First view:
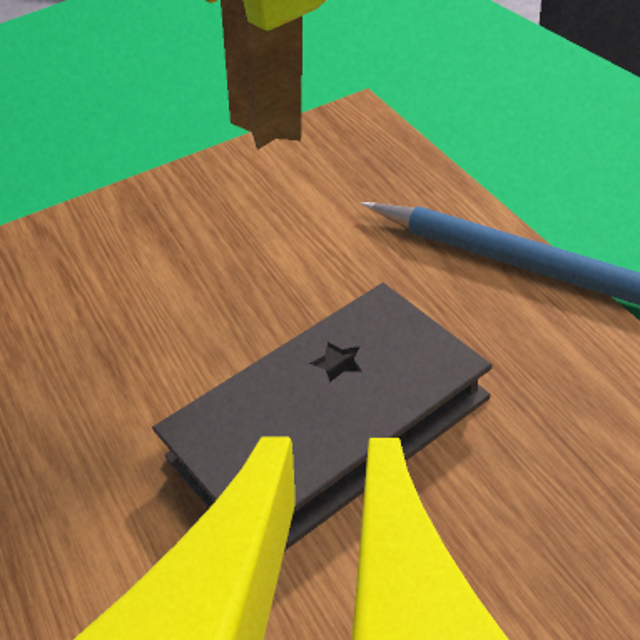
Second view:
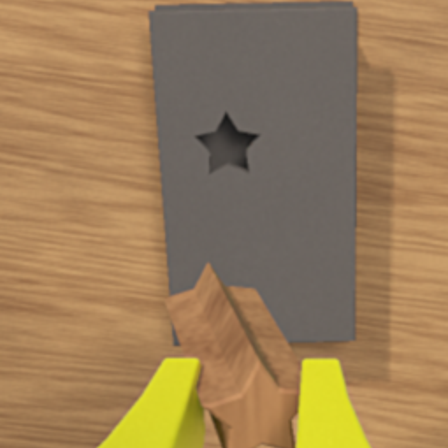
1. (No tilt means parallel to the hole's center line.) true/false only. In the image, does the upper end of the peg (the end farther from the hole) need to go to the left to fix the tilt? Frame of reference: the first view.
true
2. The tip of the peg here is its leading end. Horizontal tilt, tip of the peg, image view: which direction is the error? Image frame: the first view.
Left
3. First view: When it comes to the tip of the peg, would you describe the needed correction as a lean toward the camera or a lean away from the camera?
Toward
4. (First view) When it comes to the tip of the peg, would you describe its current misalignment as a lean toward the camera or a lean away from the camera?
Away
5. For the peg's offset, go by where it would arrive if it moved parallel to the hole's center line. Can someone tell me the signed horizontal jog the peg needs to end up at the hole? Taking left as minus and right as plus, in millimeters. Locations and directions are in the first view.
+7.4 mm
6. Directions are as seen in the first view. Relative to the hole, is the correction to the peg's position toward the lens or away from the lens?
Away from the lens
